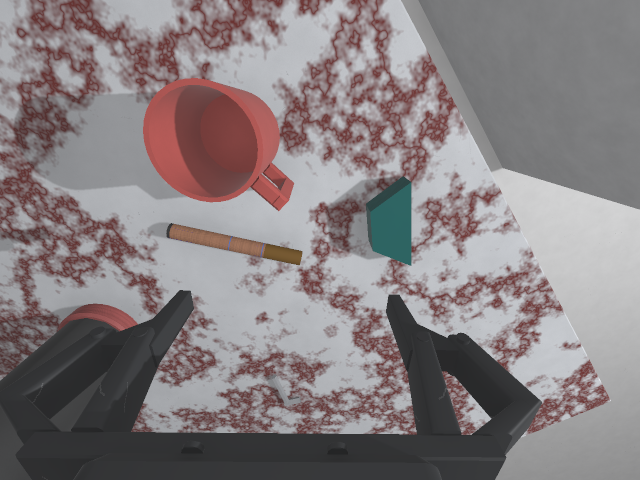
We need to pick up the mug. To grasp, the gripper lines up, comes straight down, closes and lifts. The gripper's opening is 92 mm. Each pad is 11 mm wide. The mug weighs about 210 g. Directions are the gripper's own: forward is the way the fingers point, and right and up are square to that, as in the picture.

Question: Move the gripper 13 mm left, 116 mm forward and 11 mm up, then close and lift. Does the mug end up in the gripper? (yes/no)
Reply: no
